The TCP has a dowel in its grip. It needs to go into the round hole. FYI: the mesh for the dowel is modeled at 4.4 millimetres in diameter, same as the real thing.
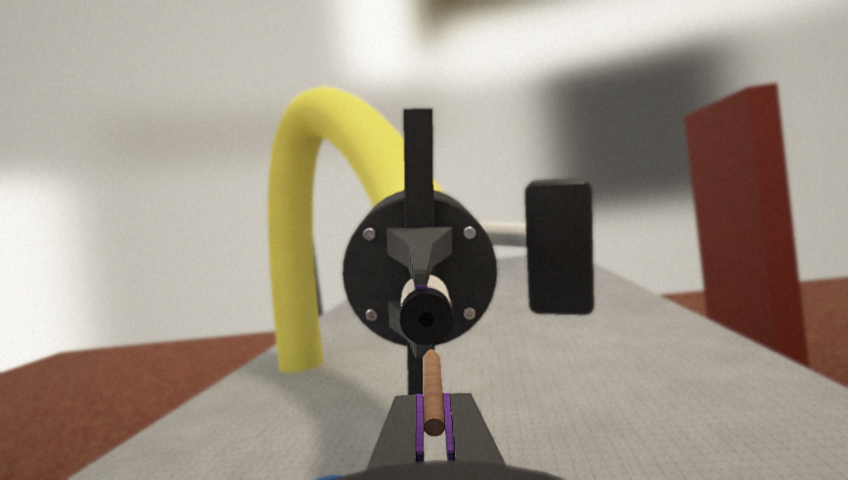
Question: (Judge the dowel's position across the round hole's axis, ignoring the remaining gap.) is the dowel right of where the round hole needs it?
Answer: yes
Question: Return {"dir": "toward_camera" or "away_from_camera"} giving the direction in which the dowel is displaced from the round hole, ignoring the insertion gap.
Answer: {"dir": "away_from_camera"}
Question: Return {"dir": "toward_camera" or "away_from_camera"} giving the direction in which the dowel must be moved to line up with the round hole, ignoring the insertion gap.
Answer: {"dir": "toward_camera"}
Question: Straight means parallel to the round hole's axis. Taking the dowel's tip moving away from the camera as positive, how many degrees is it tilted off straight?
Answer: -9°
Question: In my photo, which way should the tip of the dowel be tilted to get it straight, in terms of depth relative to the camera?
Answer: Away from the camera
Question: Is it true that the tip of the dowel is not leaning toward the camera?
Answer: No
